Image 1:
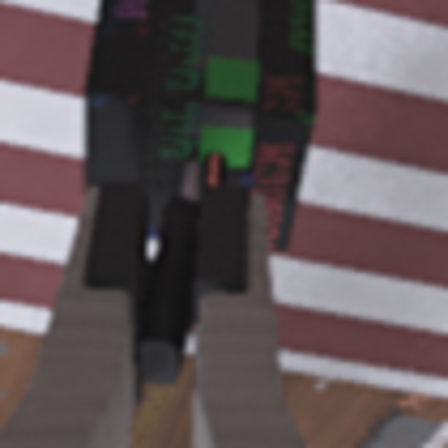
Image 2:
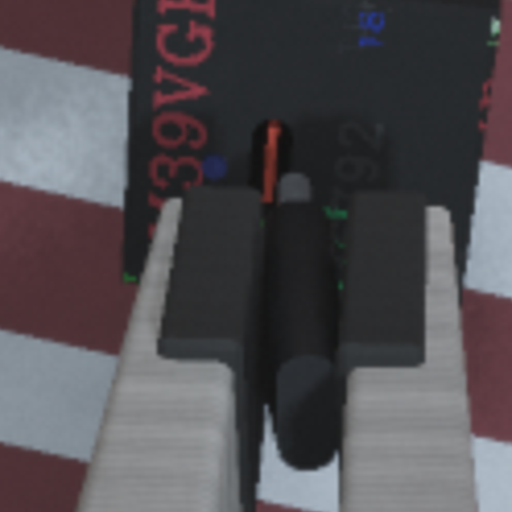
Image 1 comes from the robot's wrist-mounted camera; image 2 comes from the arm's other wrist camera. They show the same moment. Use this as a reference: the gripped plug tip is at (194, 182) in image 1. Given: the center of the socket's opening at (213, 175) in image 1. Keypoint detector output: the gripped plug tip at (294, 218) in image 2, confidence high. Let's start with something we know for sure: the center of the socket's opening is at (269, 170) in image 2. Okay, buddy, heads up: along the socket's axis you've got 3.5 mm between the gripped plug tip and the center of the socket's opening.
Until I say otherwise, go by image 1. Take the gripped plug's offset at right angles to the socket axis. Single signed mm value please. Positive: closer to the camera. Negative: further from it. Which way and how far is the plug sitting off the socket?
2.3
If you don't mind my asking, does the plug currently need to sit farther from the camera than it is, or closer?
farther
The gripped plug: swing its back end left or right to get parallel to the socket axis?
right
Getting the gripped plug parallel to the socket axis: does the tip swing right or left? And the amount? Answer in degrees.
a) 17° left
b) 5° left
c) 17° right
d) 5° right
b
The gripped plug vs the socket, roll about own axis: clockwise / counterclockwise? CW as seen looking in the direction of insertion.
counterclockwise
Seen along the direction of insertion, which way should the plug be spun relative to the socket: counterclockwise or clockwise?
It should be spun clockwise.
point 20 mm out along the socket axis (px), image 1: (204, 303)
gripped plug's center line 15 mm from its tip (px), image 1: (175, 279)
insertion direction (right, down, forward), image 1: [0.03, -0.79, 0.62]
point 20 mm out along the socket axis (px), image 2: (251, 301)
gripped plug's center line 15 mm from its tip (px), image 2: (301, 320)
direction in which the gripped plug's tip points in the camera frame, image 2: [-0.10, -0.51, 0.85]
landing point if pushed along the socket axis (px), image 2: (296, 197)
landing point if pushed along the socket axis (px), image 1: (196, 161)
